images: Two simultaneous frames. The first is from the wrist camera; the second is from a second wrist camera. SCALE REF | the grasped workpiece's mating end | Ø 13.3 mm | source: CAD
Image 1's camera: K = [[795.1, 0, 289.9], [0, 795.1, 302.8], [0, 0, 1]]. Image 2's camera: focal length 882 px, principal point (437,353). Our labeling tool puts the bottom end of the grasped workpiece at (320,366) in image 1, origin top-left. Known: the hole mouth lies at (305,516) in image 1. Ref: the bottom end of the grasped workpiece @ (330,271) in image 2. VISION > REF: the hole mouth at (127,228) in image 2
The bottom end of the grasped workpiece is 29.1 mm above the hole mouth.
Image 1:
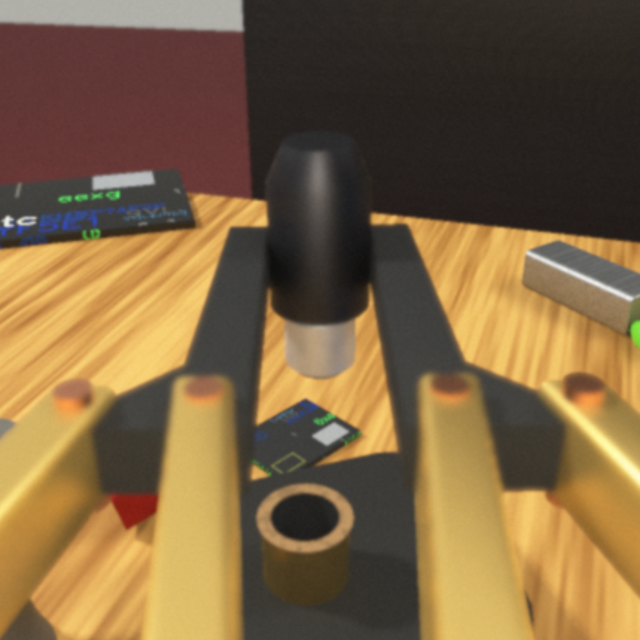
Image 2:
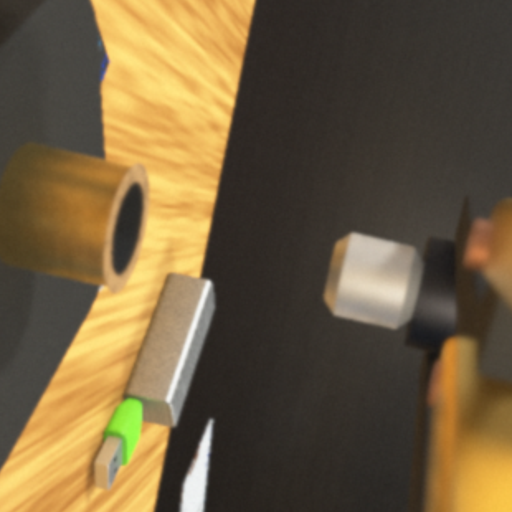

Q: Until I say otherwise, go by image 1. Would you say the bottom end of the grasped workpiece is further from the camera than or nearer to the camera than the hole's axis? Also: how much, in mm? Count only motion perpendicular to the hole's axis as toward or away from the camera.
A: 9.4 mm further
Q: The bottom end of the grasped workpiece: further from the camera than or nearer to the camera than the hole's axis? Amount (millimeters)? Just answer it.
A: 9.4 mm further
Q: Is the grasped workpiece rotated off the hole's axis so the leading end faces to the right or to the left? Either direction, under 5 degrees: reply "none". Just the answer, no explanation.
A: none
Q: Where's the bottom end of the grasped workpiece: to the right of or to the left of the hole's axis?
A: right
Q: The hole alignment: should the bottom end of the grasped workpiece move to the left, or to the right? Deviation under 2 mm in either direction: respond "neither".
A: left
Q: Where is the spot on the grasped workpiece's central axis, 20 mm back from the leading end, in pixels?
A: (319,271)
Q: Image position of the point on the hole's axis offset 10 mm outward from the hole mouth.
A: (304,477)
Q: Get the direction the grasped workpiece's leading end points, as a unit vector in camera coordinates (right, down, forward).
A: [0.02, 0.88, 0.47]
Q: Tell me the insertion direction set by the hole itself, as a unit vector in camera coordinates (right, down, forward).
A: [0.02, 0.88, 0.47]
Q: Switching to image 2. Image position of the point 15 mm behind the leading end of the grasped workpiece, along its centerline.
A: (423,292)
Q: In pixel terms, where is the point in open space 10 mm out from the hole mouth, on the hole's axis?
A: (196,244)
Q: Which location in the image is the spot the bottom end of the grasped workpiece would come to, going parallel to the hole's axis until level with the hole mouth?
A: (146,228)
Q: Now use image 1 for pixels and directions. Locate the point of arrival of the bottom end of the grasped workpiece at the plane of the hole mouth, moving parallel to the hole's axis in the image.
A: (321,484)
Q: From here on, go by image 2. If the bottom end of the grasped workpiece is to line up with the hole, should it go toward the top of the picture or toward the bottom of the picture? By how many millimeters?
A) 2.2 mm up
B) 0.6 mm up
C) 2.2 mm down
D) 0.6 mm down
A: D
